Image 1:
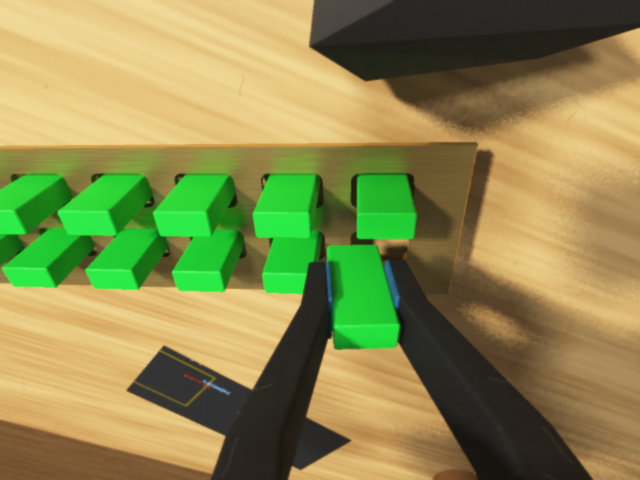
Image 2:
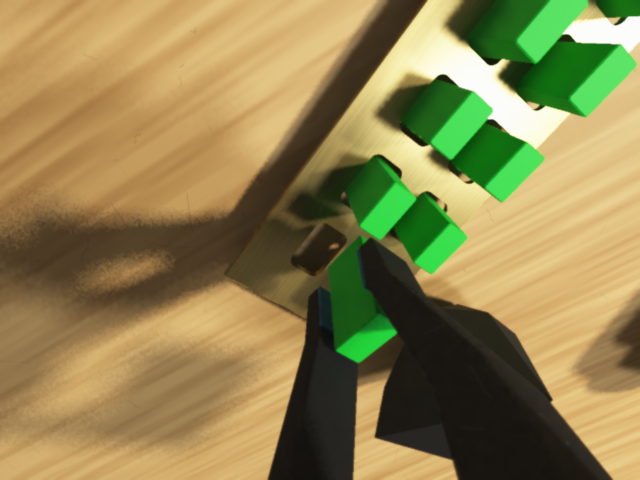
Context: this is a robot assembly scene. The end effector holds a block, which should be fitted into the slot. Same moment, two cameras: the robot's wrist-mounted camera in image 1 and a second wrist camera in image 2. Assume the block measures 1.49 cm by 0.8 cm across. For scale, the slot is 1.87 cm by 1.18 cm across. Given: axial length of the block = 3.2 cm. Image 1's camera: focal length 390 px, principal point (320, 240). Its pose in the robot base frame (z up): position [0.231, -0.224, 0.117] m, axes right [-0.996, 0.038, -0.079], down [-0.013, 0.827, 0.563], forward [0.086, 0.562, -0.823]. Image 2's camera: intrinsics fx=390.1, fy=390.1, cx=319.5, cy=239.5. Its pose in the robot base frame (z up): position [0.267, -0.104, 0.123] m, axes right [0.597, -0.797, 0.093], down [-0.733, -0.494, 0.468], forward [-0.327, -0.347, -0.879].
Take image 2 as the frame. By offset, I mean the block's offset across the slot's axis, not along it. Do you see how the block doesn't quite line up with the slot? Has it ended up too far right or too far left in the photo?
It's ended up too far right.
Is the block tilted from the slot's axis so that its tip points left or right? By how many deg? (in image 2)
Right, 5 deg
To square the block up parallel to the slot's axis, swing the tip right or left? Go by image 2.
Left
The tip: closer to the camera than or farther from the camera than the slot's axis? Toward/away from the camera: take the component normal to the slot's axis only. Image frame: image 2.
Closer
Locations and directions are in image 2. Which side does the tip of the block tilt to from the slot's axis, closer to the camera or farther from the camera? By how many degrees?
Closer, 5 deg
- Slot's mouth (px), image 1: (379, 246)
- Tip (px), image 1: (352, 255)
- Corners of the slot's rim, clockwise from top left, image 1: (350, 231), (409, 231), (406, 261), (350, 260)
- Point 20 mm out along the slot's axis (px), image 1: (382, 287)
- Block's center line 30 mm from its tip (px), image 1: (365, 331)
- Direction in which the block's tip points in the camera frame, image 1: [-0.03, -0.55, 0.83]
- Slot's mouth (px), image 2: (318, 250)
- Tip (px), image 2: (353, 257)
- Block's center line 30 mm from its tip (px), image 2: (366, 333)
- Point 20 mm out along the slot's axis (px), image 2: (324, 285)
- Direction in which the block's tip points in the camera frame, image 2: [-0.03, -0.55, 0.83]
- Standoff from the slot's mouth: 12 mm
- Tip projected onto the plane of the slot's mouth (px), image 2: (346, 238)
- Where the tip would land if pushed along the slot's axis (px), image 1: (352, 233)
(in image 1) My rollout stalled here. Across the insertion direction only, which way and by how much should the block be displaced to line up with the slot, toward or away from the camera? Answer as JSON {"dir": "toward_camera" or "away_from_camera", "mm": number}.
{"dir": "away_from_camera", "mm": 6}
